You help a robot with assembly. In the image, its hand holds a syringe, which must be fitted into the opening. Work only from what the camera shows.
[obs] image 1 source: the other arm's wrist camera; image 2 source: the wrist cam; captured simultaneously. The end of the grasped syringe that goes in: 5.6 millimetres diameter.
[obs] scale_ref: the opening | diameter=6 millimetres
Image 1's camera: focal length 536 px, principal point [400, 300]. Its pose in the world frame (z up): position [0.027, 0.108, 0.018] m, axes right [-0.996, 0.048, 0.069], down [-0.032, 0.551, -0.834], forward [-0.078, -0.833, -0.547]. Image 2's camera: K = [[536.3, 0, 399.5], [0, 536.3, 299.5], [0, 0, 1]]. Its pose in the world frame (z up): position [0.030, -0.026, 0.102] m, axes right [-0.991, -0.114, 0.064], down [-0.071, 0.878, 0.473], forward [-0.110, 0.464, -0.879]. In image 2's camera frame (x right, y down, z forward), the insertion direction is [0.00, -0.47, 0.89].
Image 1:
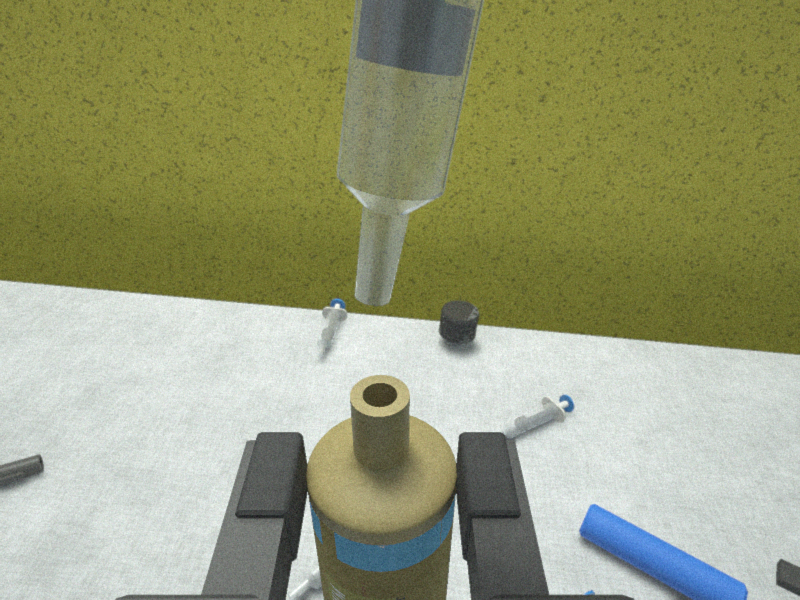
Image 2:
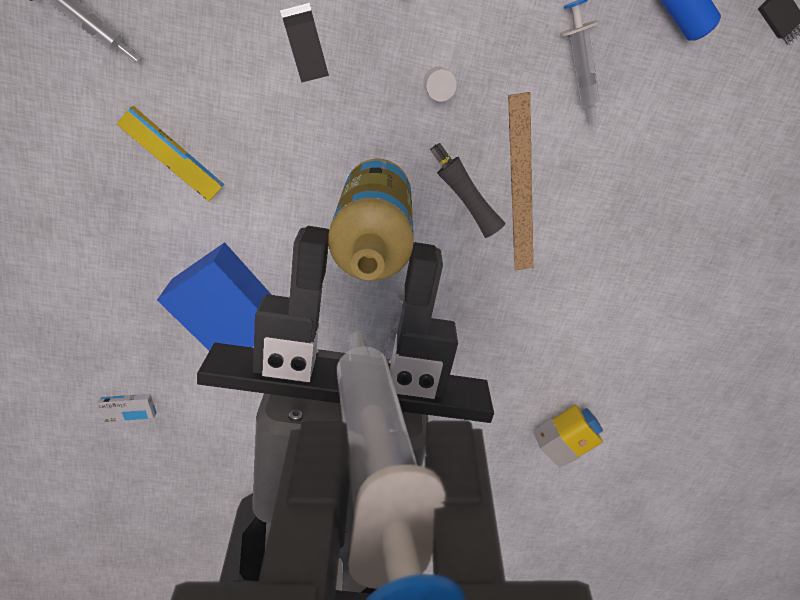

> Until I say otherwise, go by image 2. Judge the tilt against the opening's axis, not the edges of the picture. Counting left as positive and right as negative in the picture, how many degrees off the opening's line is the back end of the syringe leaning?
-9°
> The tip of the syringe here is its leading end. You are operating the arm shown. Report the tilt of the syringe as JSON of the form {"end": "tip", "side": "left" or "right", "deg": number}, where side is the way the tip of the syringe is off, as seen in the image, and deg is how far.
{"end": "tip", "side": "left", "deg": 9}
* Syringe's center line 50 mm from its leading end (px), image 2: [382, 469]
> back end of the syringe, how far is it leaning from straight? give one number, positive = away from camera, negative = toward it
-5°
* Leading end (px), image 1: [372, 296]
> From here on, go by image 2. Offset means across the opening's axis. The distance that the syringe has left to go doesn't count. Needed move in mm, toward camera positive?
10.0 mm
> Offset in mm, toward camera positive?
-10.0 mm
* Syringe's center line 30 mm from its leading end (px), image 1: [413, 38]
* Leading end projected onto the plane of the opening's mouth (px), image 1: [377, 440]
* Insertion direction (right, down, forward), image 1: [0.00, 0.84, 0.55]
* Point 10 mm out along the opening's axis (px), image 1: [378, 348]
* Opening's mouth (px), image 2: [367, 264]
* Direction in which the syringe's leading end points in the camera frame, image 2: [-0.17, -0.41, 0.90]
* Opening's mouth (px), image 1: [379, 394]
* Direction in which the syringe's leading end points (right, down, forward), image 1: [-0.16, 0.87, 0.47]
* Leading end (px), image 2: [356, 339]
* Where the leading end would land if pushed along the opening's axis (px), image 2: [363, 294]
